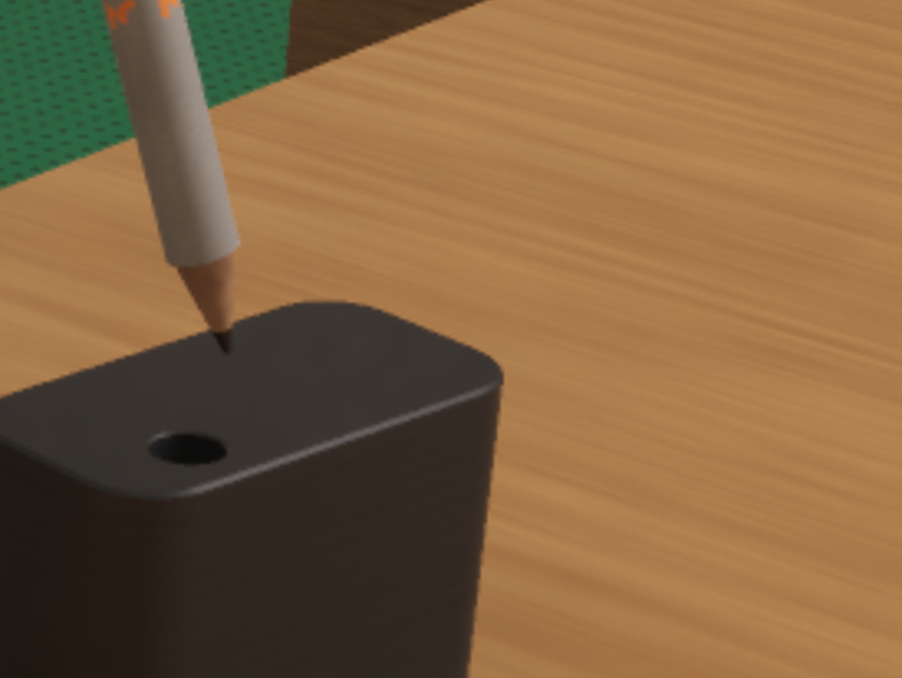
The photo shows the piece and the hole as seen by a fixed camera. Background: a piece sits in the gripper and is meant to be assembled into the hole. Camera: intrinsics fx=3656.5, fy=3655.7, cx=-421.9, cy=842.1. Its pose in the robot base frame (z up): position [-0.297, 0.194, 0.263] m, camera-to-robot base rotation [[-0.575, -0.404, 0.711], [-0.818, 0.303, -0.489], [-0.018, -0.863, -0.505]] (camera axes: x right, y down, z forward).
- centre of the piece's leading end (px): (227, 353)
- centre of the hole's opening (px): (187, 447)
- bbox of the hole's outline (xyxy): [148, 431, 226, 463]
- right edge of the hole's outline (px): (226, 449)
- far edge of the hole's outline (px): (189, 432)
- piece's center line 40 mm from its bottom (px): (159, 75)
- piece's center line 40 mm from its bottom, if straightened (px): (249, 69)
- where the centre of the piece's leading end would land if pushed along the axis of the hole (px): (221, 439)

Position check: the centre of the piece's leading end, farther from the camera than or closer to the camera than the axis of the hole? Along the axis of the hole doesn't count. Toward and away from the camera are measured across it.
farther

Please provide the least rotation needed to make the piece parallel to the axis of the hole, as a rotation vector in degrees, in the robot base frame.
[10, -14, 0]

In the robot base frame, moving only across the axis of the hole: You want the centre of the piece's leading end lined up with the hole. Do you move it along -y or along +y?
+y

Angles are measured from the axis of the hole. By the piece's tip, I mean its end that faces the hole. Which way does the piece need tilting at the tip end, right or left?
Left

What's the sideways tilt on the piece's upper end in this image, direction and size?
Left, 17°

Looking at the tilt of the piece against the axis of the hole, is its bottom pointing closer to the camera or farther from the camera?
closer

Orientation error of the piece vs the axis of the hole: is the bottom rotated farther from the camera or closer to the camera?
closer

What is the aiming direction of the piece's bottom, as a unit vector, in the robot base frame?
[-0.24, -0.18, -0.96]

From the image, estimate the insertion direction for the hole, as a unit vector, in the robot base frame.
[0.00, 0.00, -1.00]
